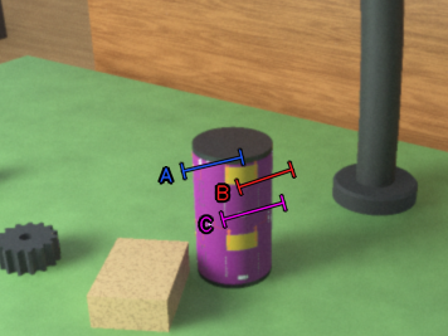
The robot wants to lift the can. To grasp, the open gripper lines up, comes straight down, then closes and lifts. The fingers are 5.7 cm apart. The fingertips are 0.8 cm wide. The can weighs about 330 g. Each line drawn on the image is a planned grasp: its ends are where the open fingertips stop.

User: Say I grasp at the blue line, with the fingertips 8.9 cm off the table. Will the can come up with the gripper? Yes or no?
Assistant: No
